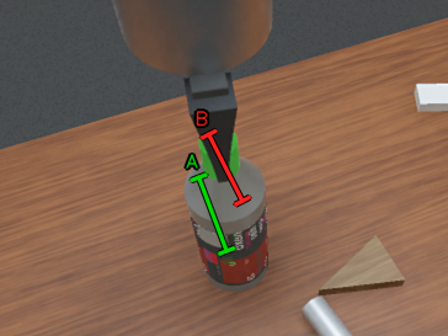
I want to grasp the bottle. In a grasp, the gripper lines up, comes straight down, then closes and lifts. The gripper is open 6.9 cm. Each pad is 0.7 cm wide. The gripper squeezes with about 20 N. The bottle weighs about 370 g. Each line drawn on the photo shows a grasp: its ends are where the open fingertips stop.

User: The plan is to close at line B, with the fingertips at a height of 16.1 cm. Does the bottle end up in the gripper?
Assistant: Yes
